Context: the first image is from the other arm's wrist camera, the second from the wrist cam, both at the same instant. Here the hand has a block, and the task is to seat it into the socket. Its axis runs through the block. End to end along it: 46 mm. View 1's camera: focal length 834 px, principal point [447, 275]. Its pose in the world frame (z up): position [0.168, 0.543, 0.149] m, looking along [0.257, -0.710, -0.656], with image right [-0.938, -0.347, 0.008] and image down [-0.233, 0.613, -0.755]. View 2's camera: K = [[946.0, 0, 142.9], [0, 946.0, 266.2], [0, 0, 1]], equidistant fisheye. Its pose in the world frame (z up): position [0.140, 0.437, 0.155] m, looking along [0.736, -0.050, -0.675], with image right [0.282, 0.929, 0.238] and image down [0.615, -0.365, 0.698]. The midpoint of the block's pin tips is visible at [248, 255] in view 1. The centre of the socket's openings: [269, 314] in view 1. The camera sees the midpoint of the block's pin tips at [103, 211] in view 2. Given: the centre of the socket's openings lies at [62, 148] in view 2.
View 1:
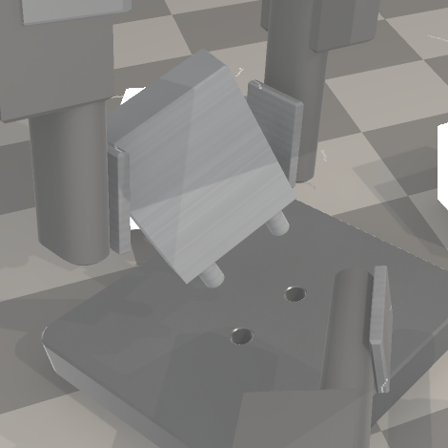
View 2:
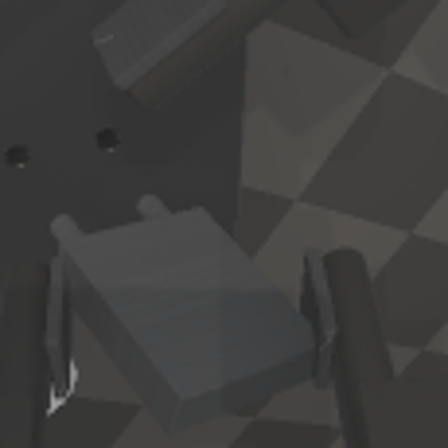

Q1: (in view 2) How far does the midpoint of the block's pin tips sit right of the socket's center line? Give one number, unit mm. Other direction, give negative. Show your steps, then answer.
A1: Tip at [103, 211], socket at [62, 148]
Gap along the axis ≈ 21.5 mm
Pushed straight in, it lands at [80, 139]
Its miss has a component of 19.7 px right
Scale that way ≈ 5.08 px/mm
Offset = 19.7 / 5.08 = 3.9 mm
So: +3.9
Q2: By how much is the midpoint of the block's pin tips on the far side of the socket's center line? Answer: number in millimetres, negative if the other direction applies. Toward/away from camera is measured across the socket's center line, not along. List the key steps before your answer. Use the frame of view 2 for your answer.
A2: View 2: tip at [103, 211], socket at [62, 148]
View 1: tip at [248, 255], socket at [269, 314]
Let g be the gap along the axis, d the offset away from view 2's camera, and s the offset to the right in view 2
s ≈ 3.9 mm
In view 2 it looks 12.9 mm out along the axis: 0.63 g + 0.77 d - 0.01 s = 12.9
In view 1 it looks -2.0 mm across the axis (right is positive): -0.73 d - 0.68 s = -2.0
Solving: g = 21.6 mm, d = -0.9 mm
So: -0.9
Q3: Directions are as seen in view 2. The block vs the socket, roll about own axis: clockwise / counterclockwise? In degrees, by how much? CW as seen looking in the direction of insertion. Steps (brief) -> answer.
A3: Across its tip, its midline runs from [48, 224] to [154, 199]
Matched to the socket, that would run from [48, 235] to [155, 188]
So it's rolled about 14° clockwise
So: clockwise, 14 degrees
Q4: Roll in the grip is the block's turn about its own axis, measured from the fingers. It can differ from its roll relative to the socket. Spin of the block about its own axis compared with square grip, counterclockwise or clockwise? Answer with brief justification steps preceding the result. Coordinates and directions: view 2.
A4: Across its tip, its midline runs from [48, 224] to [154, 199]
Square in the fingers, that would run from [48, 236] to [155, 187]
So it's rolled about 15° clockwise
So: clockwise
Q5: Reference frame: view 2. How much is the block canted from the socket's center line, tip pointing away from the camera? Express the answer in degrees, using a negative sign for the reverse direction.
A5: -5
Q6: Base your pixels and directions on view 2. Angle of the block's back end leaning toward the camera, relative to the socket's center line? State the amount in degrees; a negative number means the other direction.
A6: -5
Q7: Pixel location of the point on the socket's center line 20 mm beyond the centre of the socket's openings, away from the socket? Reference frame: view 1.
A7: [257, 249]
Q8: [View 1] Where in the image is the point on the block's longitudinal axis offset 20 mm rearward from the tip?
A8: [210, 196]
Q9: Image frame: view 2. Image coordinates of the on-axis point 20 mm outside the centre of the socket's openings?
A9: [82, 215]
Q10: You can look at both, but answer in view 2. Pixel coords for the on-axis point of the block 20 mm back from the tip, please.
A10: [162, 282]
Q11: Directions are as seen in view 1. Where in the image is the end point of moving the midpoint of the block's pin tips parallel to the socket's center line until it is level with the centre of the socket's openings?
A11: [262, 325]
